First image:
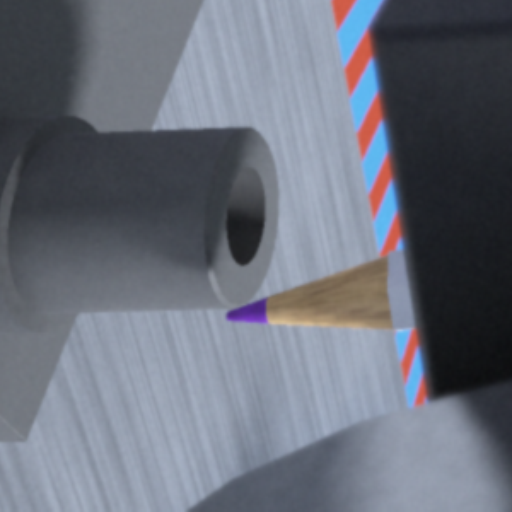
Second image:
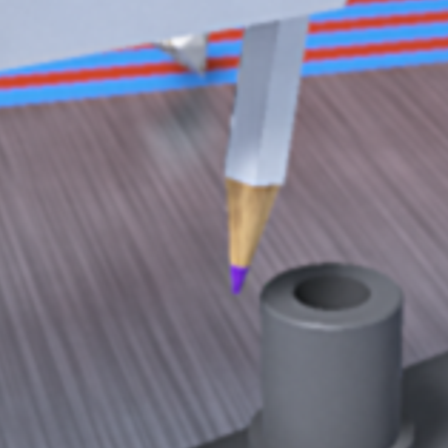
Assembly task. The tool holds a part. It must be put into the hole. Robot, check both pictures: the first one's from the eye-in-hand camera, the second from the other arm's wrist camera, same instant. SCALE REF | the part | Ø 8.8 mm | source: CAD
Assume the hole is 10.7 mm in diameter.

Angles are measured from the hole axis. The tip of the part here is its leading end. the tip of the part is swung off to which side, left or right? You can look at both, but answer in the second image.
left

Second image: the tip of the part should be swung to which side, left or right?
right

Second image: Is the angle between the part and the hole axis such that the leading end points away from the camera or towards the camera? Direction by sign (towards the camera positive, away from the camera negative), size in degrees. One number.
3.2

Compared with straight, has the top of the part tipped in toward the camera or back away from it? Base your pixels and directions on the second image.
It has tipped 3.2 degrees back away from the camera.

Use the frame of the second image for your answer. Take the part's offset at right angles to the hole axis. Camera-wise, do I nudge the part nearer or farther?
farther

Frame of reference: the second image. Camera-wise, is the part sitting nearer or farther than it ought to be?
nearer
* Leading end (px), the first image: (227,316)
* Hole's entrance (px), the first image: (246,215)
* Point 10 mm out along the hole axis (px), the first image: (333,213)
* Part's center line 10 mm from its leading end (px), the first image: (326,301)
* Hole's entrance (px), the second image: (331,292)
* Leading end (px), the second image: (236,292)
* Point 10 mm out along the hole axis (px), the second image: (332,226)
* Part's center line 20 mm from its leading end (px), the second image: (257,151)
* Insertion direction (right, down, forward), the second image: [-0.01, 0.87, 0.49]
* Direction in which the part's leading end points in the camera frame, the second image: [-0.16, 0.89, 0.43]
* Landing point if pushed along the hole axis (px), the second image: (236,311)
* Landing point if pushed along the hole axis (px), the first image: (200,316)

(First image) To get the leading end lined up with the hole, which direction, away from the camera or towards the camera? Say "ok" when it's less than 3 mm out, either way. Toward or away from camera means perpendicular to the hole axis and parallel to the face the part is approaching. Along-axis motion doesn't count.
Away

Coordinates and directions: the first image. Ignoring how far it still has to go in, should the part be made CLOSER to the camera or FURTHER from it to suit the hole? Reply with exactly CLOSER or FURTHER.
FURTHER
